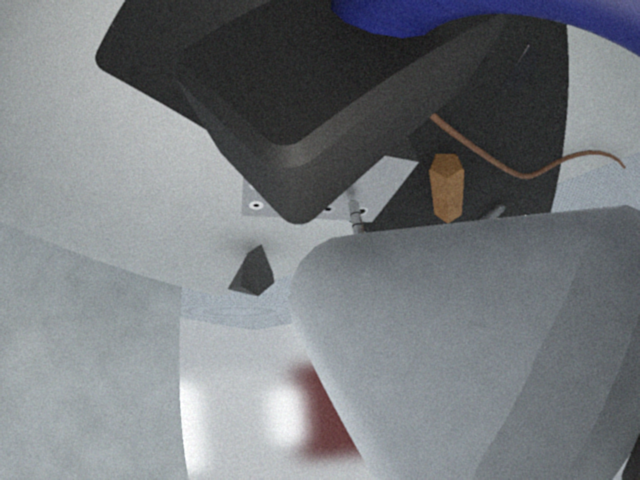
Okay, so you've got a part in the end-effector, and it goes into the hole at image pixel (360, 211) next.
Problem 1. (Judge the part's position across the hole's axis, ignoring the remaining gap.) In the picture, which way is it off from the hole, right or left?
left
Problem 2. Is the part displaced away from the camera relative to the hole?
No
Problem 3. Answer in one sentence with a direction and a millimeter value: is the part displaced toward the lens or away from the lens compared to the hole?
It is displaced 17.1 mm toward the lens.
